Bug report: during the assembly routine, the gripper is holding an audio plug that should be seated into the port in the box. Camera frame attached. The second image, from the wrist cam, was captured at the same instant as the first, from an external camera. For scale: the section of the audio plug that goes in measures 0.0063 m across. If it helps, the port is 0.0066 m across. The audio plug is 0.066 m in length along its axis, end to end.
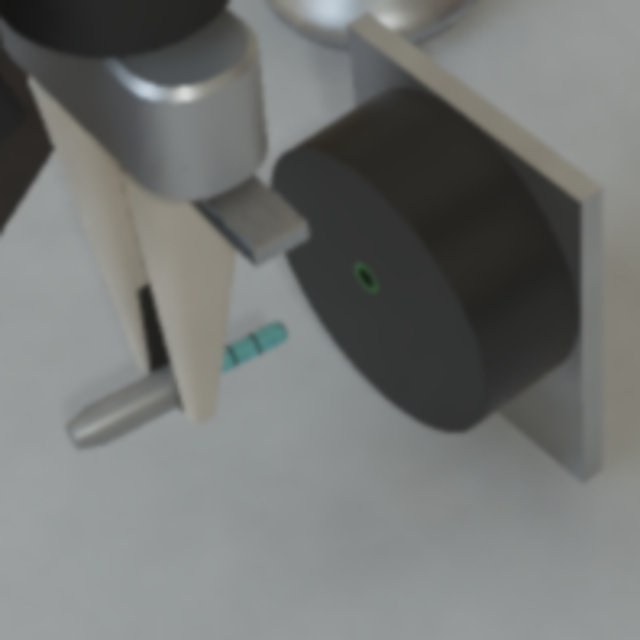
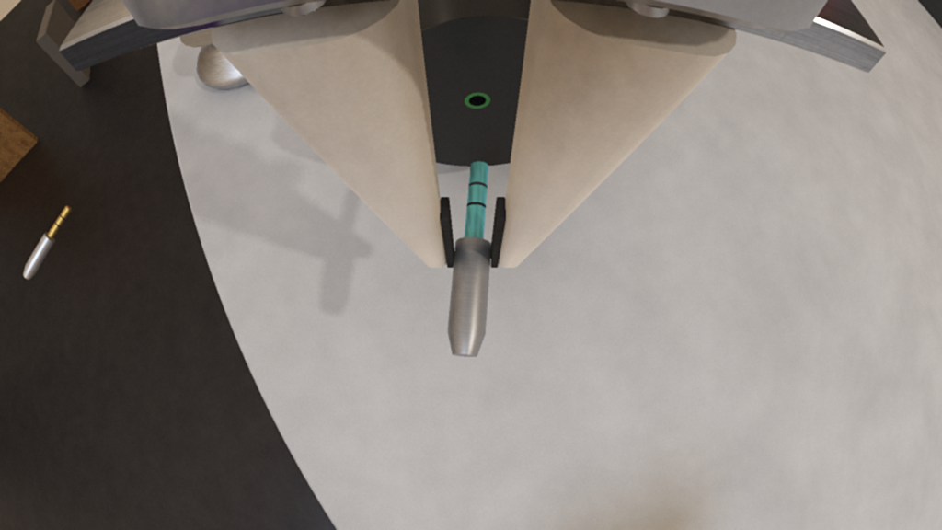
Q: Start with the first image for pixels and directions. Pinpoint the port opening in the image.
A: [366, 277]

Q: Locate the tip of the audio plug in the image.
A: [283, 329]

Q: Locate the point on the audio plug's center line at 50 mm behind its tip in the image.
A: [124, 411]

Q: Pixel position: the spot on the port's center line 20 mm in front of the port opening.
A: [310, 315]

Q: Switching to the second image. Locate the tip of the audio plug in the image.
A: [479, 164]

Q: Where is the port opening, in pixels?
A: [477, 100]

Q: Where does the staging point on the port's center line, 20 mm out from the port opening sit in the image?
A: [480, 143]

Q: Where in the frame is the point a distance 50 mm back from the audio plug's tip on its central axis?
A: [468, 304]

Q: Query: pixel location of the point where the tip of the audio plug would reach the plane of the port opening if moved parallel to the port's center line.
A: [474, 100]

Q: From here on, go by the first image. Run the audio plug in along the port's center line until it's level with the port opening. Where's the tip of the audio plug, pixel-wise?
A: [363, 275]

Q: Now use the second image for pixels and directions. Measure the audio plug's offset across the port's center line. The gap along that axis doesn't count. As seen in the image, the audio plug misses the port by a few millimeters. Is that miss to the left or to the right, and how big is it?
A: To the left, 1.0 mm

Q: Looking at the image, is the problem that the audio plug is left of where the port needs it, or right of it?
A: It's left of it.

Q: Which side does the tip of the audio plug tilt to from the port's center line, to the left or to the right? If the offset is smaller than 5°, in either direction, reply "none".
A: right

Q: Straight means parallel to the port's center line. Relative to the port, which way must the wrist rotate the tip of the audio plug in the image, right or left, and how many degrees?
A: Left, 7 degrees

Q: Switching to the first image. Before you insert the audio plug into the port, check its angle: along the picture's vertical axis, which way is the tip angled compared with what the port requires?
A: Down

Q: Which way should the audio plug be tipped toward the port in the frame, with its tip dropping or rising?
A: rising

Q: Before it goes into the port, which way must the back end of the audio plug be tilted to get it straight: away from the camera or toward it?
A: The back end must be tilted 4° toward the camera.
